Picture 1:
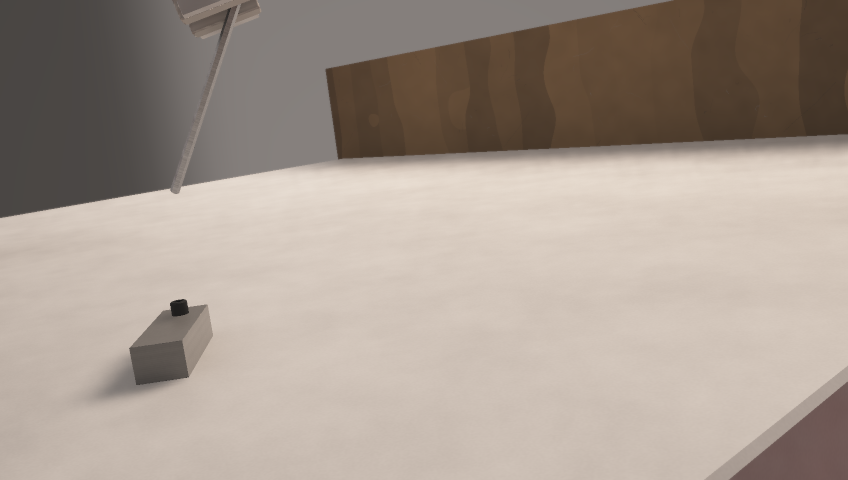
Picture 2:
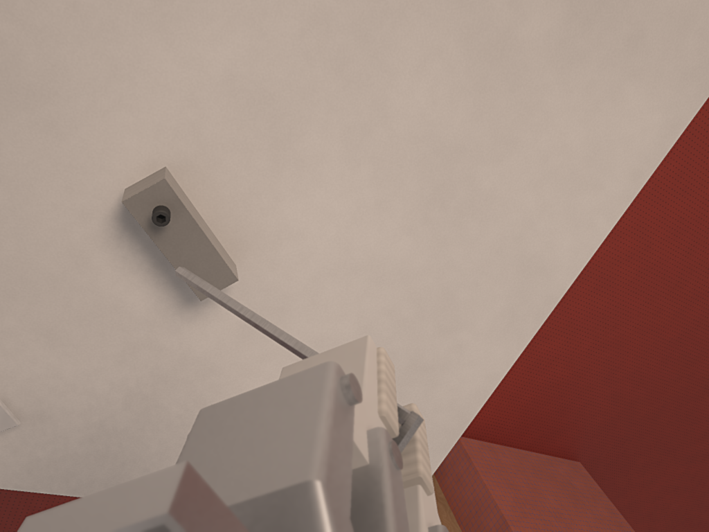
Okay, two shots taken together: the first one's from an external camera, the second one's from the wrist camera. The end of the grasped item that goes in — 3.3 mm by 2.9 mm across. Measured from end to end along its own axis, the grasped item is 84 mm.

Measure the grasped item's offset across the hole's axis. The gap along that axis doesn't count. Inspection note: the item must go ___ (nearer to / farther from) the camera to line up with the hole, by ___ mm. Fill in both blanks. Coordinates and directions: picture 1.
Farther from, 3.5 mm
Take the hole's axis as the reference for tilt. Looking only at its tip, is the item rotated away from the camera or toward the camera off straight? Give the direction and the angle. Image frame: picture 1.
Away from the camera, 24°
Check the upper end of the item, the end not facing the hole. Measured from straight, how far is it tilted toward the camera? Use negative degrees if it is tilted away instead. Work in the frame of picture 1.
24°
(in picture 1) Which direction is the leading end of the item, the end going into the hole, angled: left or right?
left
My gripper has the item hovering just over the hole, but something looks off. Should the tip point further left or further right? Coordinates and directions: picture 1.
Further right.
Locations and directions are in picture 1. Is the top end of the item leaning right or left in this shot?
Right.
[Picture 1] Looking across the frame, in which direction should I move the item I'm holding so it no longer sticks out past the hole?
To the left.
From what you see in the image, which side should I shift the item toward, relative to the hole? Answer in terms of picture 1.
The left
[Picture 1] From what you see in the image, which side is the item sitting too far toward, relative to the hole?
The right
